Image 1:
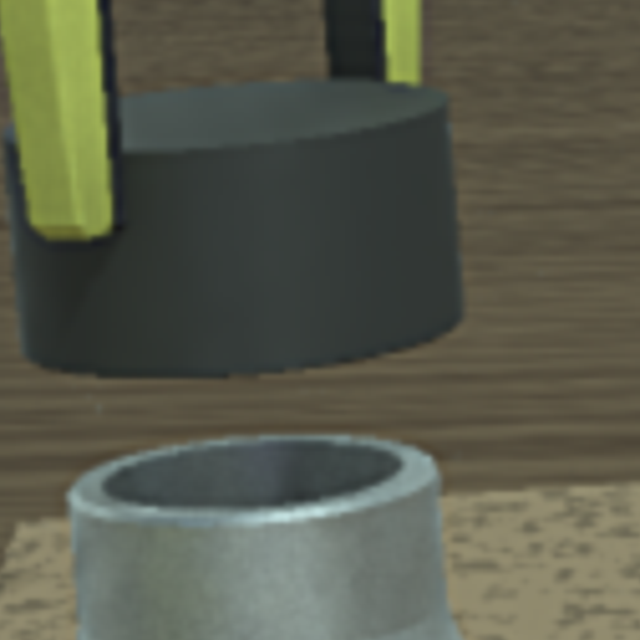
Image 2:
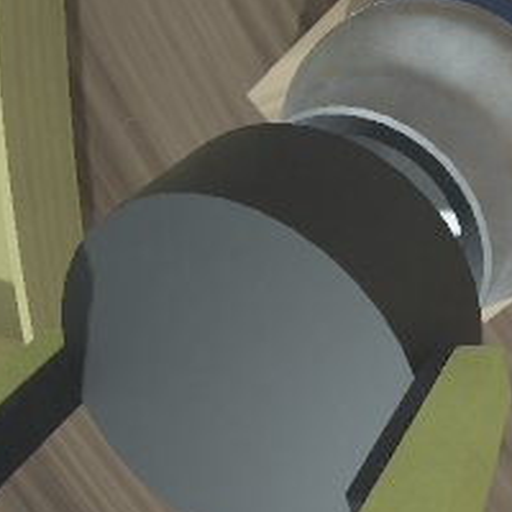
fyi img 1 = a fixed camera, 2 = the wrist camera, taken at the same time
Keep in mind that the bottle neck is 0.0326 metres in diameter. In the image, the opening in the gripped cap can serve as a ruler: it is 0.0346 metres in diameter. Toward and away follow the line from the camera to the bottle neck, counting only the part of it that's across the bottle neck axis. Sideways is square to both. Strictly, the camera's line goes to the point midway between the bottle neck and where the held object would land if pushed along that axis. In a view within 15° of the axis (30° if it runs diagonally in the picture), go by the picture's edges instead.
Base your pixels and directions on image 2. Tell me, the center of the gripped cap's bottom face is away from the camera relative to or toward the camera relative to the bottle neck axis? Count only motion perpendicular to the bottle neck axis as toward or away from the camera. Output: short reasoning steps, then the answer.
Image 2: leading end at (310, 296), bottle neck at (356, 242)
Image 1: leading end at (242, 333), bottle neck at (252, 474)
Let g be the gap along the axis, d the offset away from image 2's camera, and s the offset to the right in image 2
s ≈ 0.0 mm
In image 2 it looks 7.7 mm out along the axis: 0.57 g + 0.82 d = 7.7
In image 1 it looks 12.1 mm out along the axis: 0.98 g - 0.21 d + 0.02 s = 12.1
Solving: g = 12.5 mm, d = 0.7 mm
Answer: Away
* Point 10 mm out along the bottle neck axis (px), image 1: (243, 361)
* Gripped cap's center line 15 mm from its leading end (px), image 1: (228, 162)
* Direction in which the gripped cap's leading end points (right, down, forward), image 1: [0.08, 0.99, 0.08]
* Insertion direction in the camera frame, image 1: [0.08, 0.99, 0.08]
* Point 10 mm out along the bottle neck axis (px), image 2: (323, 281)
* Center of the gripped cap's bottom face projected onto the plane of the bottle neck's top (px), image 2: (353, 246)
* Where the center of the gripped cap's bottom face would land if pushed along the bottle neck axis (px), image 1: (253, 476)
